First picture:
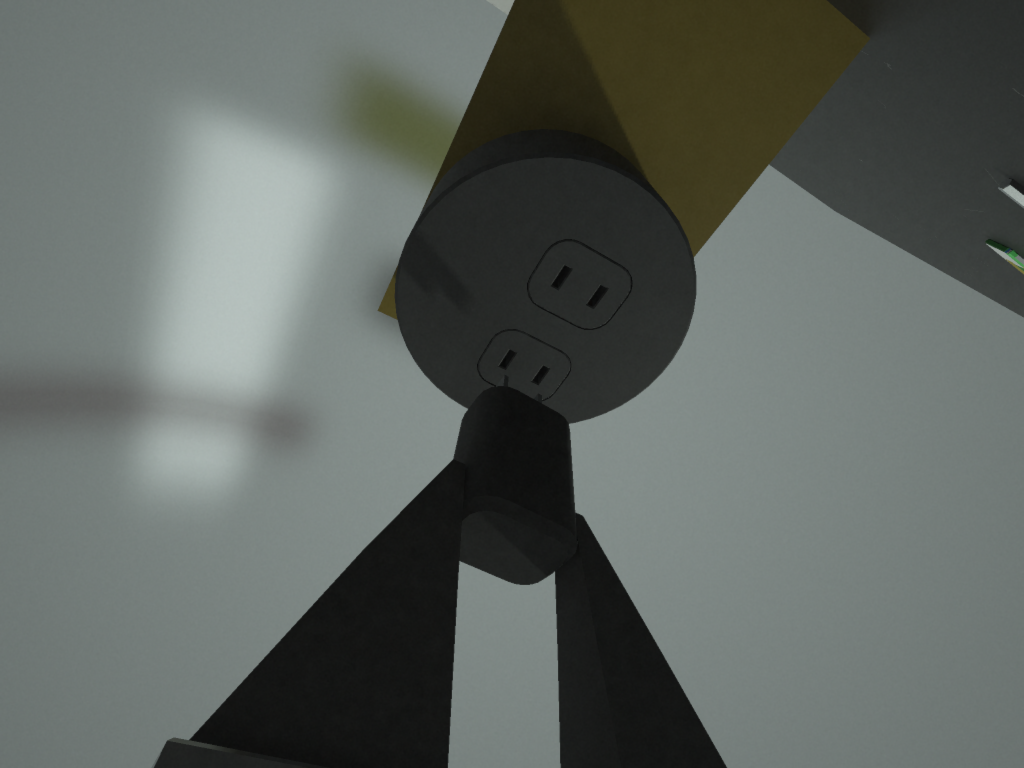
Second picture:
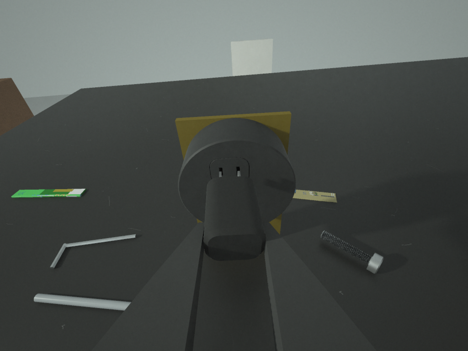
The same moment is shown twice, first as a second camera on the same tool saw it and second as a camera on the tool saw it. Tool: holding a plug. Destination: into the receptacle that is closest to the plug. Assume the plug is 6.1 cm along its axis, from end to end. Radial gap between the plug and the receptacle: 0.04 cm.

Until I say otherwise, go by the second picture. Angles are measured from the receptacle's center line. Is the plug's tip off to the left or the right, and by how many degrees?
The left, 3°

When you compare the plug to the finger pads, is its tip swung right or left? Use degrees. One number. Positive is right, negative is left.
-3

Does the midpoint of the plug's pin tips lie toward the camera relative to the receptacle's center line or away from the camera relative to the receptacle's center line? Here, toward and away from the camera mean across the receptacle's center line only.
toward

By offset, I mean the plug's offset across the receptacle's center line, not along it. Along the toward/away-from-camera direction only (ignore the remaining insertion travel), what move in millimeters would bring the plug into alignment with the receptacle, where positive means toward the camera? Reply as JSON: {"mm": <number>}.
{"mm": -3.6}

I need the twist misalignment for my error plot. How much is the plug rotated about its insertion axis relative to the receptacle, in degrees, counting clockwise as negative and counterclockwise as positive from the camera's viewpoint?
-3°

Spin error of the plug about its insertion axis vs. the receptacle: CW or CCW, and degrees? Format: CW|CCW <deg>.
CW 3

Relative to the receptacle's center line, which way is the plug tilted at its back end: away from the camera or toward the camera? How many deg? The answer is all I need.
0 deg
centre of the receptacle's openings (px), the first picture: [524, 367]
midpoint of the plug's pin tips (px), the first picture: [518, 391]
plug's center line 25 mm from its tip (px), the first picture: [514, 442]
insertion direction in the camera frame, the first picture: [0.01, -0.58, 0.81]
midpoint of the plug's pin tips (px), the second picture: [229, 174]
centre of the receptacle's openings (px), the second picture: [229, 171]
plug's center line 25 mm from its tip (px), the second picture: [231, 198]
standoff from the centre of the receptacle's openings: 9.1 mm
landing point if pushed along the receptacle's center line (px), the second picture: [229, 167]
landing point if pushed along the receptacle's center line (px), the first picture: [518, 375]

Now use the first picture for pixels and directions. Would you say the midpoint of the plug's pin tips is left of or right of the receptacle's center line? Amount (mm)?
left, 1.9 mm

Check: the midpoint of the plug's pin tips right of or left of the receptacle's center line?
left

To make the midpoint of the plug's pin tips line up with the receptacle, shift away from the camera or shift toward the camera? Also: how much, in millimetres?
toward, 3.1 mm
